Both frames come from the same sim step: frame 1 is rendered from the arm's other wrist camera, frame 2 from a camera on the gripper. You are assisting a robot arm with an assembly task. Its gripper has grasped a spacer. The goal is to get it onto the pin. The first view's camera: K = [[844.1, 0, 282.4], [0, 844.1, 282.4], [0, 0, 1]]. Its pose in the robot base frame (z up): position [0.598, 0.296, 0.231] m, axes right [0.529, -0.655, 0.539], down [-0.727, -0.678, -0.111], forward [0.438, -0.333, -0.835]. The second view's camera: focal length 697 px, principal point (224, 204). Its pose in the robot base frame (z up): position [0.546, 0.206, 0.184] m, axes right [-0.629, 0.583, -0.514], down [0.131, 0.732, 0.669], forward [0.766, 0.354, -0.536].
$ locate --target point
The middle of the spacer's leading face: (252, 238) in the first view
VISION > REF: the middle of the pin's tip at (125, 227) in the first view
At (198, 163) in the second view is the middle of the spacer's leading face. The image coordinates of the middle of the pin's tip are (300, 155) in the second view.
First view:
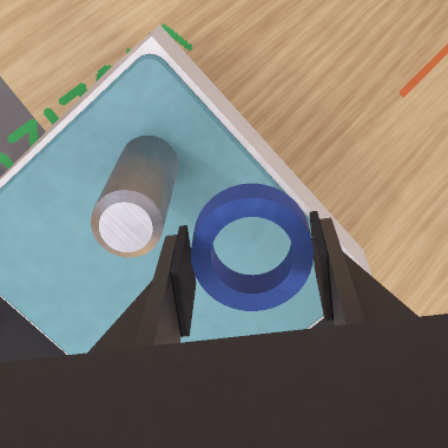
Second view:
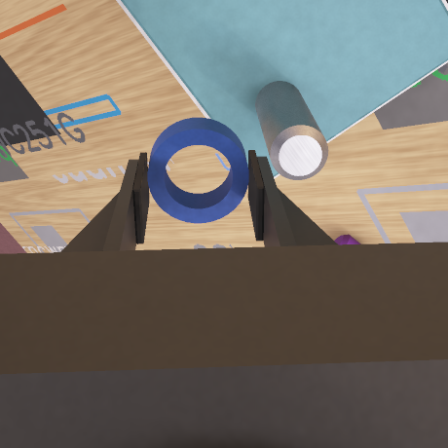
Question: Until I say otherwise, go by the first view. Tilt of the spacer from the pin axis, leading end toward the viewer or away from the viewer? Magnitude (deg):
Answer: 0.0°
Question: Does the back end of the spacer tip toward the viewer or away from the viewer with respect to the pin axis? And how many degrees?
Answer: 0.0°
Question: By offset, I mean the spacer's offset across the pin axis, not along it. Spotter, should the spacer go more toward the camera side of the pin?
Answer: No
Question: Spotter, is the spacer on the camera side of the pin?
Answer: Yes
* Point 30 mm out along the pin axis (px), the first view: (102, 290)
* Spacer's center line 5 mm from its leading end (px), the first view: (252, 248)
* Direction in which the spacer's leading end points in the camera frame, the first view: [-0.04, -0.41, 0.91]
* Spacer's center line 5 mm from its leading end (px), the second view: (198, 171)
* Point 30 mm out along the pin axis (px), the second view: (321, 206)
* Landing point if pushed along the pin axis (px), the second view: (197, 150)
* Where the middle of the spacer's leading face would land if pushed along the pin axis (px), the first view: (251, 223)
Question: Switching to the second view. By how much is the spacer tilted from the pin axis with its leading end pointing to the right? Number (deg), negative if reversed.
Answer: 0.0
